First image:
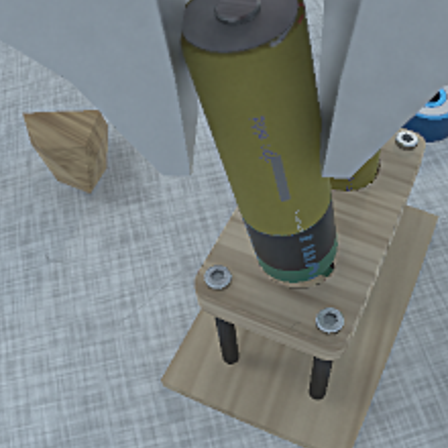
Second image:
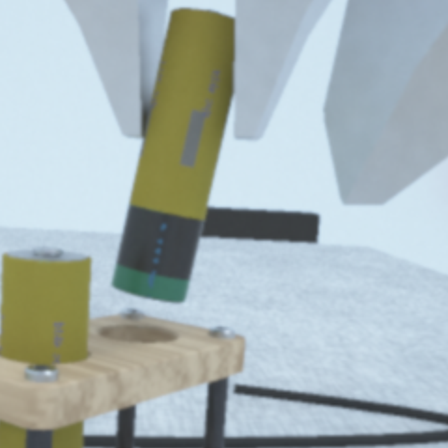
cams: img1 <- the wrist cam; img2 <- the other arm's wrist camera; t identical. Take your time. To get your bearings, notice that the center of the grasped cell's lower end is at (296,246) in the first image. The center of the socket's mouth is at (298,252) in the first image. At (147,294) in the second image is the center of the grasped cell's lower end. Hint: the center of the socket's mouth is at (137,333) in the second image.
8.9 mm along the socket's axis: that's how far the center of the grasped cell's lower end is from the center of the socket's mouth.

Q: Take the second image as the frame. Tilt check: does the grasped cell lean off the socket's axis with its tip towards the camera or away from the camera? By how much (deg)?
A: towards, 1.7°
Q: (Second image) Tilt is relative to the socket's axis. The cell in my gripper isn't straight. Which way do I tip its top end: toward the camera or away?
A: Toward the camera.
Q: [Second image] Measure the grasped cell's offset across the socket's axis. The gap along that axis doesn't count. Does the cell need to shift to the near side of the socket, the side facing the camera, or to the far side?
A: near
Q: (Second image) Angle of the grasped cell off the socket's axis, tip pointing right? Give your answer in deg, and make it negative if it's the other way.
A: -9.2
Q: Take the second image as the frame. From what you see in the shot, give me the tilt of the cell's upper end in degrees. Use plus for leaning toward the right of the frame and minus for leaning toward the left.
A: 9.2°
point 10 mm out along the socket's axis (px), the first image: (299,227)
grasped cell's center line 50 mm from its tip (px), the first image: (257,86)
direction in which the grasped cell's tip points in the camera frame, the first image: [0.16, 0.50, 0.85]
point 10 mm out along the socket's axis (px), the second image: (140,291)
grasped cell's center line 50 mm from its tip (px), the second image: (195,84)
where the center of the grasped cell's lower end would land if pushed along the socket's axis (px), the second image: (145,330)
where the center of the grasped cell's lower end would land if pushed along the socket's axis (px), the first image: (295,267)
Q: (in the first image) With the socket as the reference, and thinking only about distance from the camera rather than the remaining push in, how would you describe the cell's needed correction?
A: Further from the camera
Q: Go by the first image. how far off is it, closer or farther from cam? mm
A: closer, 4.4 mm
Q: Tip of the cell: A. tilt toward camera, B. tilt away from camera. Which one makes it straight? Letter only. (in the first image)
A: A
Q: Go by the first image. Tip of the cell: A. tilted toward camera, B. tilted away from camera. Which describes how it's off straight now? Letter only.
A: B
